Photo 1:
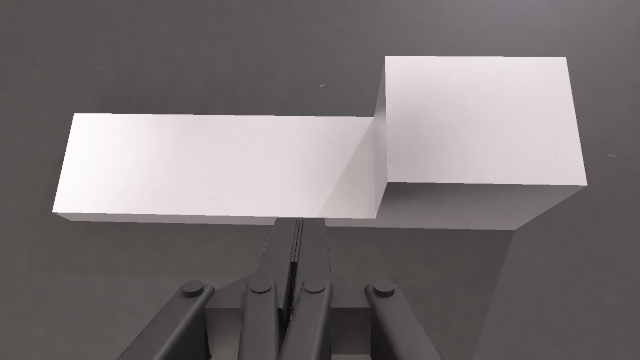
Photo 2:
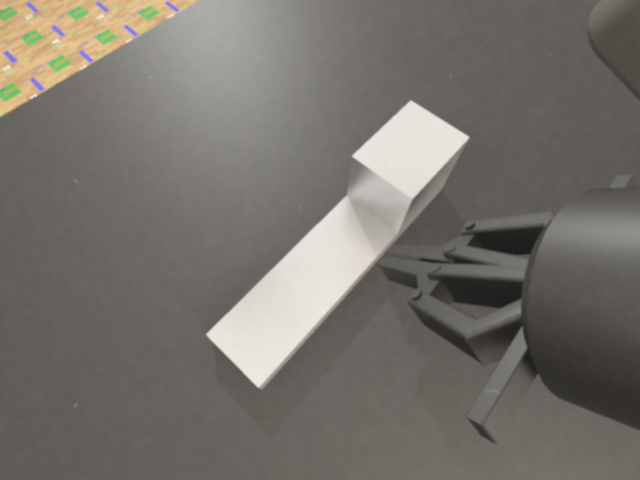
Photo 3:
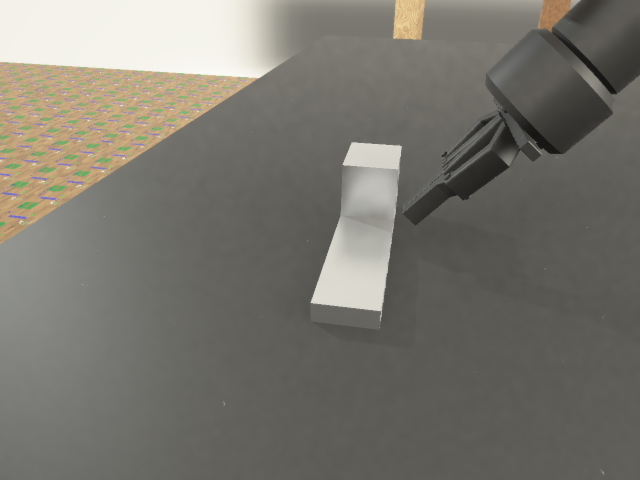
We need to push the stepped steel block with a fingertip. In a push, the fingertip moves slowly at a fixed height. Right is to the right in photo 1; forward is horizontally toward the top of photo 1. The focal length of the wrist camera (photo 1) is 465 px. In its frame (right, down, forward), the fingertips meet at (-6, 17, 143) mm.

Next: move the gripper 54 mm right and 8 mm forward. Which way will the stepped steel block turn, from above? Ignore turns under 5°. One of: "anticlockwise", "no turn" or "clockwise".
no turn

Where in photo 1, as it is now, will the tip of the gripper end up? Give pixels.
(476, 208)
